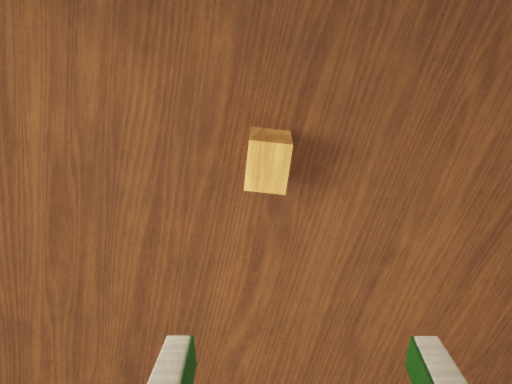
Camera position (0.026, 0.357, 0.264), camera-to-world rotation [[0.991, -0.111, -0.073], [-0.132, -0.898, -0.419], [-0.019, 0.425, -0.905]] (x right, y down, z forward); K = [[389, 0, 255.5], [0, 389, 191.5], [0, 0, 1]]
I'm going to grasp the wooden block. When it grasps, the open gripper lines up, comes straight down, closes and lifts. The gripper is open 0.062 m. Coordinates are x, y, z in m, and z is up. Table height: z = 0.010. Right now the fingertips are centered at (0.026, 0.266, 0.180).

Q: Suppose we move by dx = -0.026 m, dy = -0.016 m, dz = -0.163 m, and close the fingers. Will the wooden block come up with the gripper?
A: No.
